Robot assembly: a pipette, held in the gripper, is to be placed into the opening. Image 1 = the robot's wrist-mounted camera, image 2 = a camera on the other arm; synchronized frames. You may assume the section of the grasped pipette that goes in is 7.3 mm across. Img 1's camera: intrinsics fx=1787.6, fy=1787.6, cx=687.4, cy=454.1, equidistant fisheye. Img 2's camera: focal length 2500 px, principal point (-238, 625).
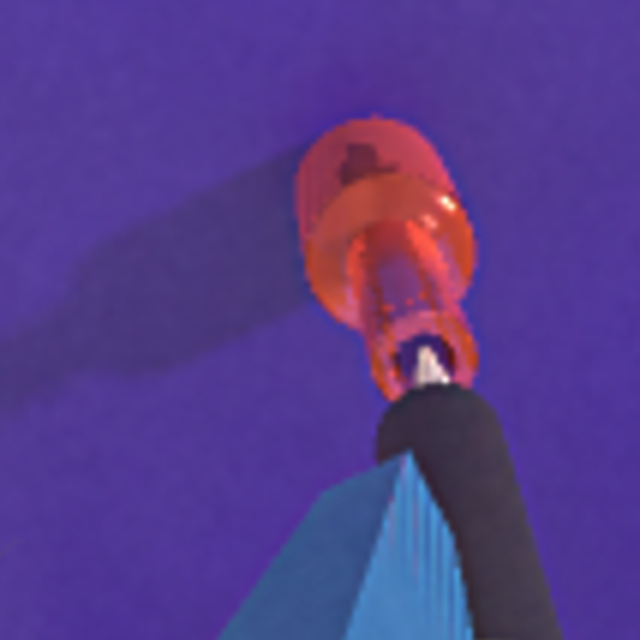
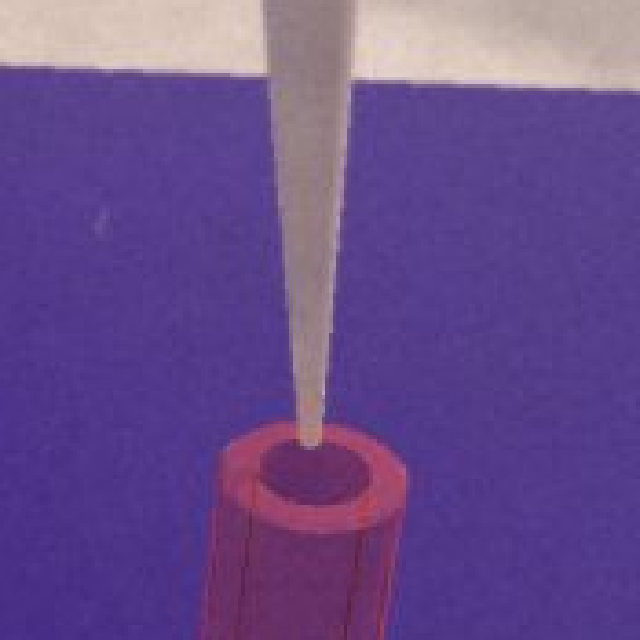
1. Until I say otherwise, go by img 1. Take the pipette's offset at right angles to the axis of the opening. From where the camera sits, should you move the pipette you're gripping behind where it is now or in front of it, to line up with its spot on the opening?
Behind
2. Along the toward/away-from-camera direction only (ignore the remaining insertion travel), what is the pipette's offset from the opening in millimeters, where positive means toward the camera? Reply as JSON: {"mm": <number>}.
{"mm": 2}
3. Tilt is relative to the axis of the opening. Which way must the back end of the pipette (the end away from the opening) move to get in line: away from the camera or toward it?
Away from the camera
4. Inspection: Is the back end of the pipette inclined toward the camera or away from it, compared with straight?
The back end is inclined 9° toward the camera.
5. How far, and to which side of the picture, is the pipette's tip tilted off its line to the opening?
2° to the right
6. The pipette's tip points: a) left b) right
b
